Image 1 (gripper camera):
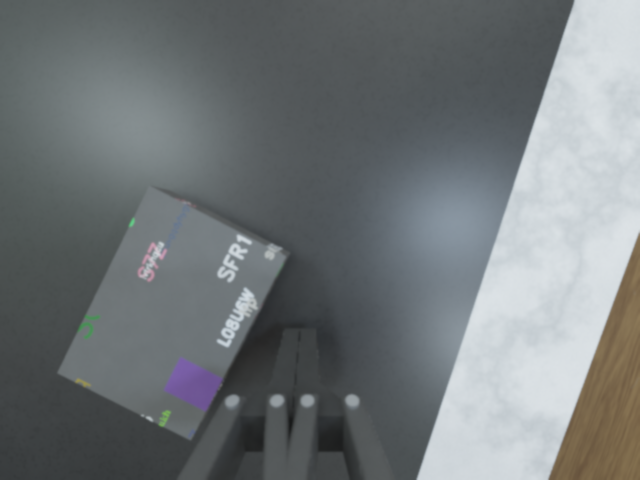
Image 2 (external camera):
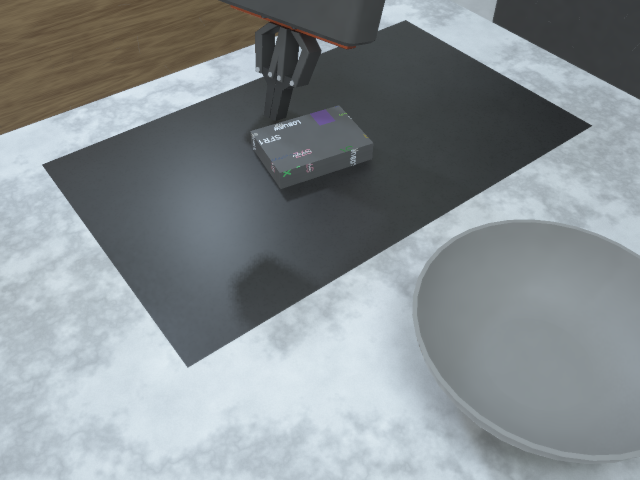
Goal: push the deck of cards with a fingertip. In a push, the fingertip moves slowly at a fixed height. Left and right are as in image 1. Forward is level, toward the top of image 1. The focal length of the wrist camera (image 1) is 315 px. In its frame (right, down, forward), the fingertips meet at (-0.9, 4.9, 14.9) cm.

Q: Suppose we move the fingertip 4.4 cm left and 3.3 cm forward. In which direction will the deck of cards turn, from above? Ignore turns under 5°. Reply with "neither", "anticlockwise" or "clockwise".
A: anticlockwise

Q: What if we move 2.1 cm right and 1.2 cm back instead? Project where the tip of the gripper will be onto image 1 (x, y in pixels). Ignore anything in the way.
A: (345, 369)
